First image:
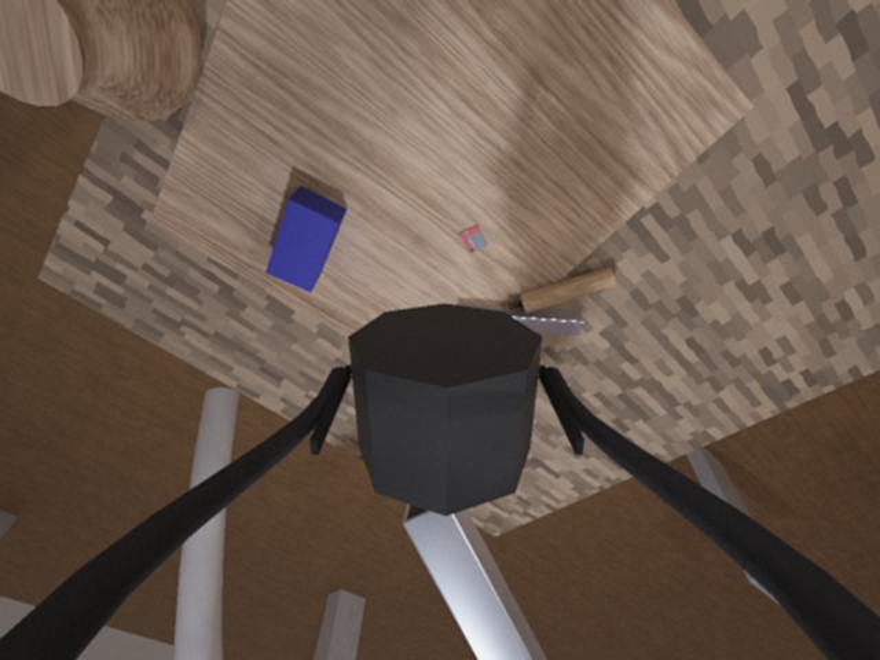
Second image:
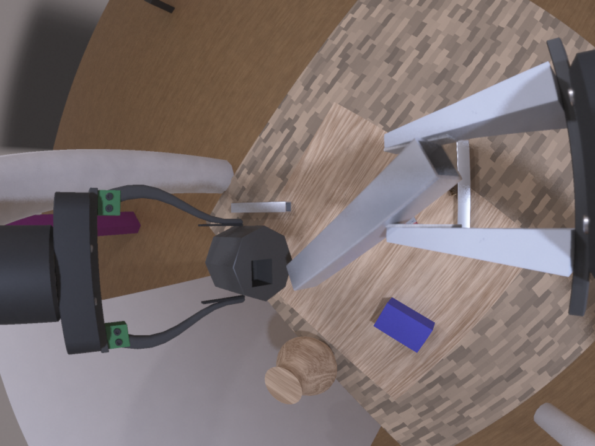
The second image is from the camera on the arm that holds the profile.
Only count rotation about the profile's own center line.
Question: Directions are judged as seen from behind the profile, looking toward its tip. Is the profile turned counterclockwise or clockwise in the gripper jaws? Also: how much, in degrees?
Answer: 5° counterclockwise
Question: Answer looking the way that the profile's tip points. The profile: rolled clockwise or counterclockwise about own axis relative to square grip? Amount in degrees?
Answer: 5° counterclockwise
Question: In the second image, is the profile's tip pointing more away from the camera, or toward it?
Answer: Away
